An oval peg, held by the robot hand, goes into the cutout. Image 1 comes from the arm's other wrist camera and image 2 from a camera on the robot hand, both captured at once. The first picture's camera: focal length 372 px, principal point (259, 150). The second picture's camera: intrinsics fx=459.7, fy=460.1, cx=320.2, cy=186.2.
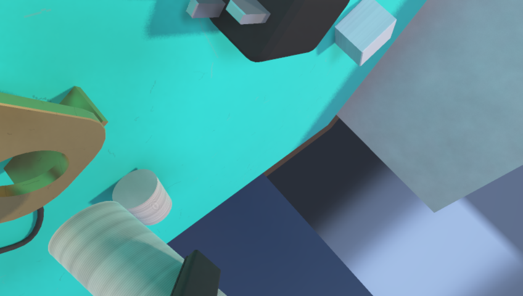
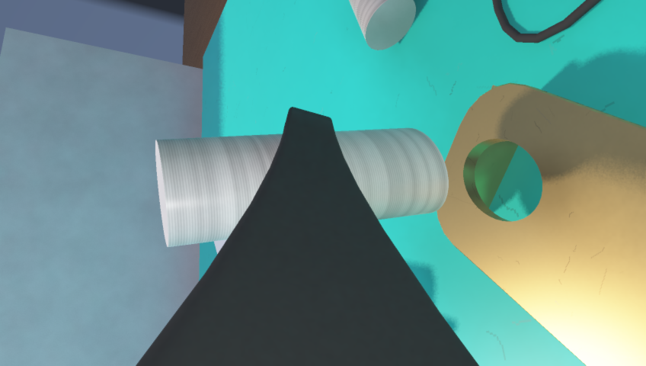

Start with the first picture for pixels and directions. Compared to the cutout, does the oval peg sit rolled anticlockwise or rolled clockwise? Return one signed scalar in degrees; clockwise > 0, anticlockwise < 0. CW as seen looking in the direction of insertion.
0
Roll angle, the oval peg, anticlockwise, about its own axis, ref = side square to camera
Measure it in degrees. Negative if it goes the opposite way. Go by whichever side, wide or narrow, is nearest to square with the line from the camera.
33
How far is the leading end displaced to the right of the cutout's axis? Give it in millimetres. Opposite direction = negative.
5
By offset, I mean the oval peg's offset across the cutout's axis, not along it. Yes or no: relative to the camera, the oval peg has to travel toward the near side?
Yes
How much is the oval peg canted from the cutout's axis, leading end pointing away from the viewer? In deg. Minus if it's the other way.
7
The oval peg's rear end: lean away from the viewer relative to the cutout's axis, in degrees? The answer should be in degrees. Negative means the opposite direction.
-7
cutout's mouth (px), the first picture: (28, 173)
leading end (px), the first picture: (88, 228)
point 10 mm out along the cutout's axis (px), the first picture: (45, 197)
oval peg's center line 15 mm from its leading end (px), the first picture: (121, 258)
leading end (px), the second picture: (415, 169)
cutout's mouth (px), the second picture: (499, 179)
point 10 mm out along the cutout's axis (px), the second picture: (473, 175)
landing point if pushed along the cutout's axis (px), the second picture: (484, 179)
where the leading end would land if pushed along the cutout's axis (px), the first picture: (44, 168)
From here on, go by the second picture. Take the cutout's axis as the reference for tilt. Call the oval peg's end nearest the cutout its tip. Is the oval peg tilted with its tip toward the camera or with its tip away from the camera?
It's tilted 4° with its tip toward the camera.
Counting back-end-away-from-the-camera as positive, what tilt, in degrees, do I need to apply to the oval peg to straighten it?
-4 degrees
